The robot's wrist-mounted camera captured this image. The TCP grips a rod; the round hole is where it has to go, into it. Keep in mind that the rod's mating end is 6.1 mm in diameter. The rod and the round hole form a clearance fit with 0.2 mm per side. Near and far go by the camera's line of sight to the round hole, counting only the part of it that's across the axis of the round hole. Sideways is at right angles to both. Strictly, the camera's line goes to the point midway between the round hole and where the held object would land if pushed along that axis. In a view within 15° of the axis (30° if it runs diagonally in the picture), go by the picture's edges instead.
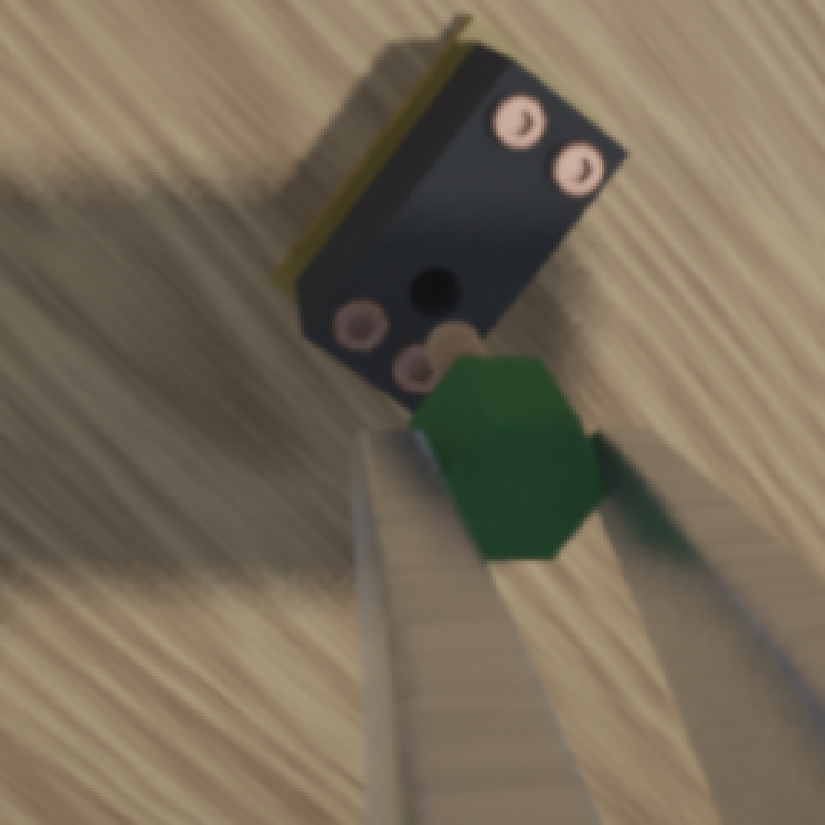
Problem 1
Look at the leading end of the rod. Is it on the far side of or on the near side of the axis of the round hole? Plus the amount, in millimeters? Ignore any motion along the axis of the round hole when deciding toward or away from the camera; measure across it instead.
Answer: 3 mm to the far side
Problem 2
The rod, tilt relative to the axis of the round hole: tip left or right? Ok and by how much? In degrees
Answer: 0 degrees
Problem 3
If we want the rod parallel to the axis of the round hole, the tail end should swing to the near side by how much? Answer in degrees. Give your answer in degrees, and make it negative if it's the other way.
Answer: 4
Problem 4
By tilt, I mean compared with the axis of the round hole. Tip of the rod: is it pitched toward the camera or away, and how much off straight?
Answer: Toward, 4°
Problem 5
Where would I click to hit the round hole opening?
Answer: (435, 293)
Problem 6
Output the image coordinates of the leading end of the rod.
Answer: (452, 345)
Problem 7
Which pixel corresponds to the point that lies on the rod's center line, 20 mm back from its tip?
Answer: (491, 427)
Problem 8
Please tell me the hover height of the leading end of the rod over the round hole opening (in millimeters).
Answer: 11
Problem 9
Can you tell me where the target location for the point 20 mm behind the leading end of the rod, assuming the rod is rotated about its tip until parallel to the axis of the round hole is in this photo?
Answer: (485, 417)
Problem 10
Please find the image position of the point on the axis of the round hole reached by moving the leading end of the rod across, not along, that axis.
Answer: (449, 322)
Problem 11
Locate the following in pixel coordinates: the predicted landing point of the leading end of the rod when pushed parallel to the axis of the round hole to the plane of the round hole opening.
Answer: (437, 315)
